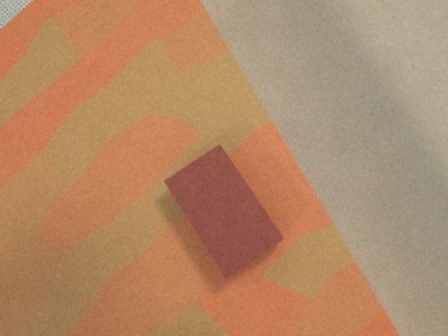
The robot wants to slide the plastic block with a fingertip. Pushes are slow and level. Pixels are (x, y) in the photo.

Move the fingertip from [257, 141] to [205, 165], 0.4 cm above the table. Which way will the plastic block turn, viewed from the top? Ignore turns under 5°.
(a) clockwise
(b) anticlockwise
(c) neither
b
